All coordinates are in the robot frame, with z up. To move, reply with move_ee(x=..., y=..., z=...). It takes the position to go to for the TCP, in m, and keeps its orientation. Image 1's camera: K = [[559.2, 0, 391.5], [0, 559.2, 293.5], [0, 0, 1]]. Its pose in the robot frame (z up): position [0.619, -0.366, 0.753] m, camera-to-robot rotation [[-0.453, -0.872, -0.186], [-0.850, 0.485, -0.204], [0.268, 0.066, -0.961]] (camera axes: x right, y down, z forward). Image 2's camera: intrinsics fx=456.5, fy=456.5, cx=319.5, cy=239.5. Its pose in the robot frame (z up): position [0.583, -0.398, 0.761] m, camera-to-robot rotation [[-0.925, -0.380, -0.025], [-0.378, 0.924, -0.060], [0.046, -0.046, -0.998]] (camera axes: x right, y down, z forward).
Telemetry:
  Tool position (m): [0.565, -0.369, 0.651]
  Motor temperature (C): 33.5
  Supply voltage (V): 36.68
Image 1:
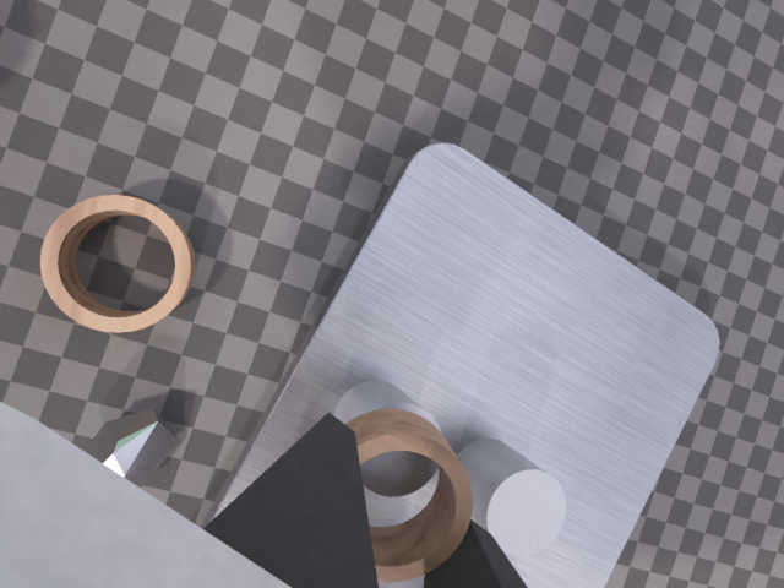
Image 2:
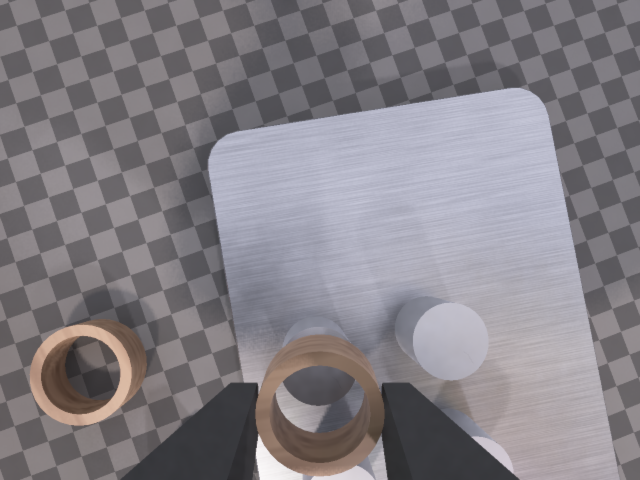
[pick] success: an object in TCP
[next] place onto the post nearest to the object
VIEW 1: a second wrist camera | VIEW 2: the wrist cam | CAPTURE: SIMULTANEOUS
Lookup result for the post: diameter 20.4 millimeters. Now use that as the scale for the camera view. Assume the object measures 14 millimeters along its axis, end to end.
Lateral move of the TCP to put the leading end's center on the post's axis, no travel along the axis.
move_ee(x=0.567, y=-0.374, z=0.651)
